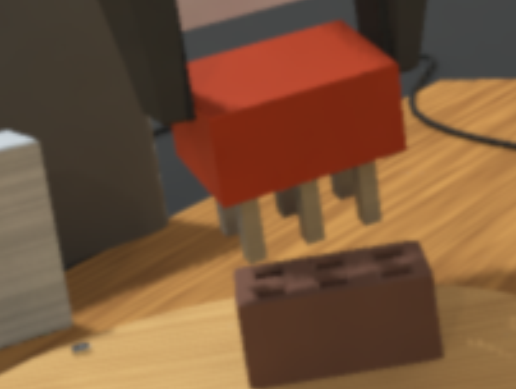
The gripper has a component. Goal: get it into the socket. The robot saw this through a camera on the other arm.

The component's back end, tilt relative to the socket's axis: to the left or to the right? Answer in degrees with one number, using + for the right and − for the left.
1
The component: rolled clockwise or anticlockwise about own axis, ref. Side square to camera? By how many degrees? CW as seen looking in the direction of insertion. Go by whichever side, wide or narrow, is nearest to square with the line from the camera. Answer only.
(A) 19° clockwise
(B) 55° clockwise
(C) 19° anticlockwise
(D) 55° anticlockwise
C
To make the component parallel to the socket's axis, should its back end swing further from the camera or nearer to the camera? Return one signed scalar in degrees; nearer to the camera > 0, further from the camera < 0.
-15
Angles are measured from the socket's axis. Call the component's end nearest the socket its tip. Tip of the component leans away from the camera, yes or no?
Yes
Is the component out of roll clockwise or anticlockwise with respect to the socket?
anticlockwise
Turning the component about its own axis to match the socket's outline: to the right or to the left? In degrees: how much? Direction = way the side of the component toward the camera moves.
left, 18°
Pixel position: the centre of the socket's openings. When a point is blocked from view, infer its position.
(330, 271)
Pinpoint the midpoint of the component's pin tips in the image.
(301, 225)
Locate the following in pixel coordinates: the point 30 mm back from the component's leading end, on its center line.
(281, 86)
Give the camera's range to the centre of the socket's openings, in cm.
33.1 cm
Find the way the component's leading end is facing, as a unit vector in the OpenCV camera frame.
[0.09, 0.88, 0.47]
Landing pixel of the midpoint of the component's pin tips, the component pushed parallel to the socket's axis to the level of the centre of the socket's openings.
(308, 275)
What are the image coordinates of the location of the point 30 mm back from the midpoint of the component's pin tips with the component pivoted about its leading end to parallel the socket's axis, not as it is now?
(278, 73)
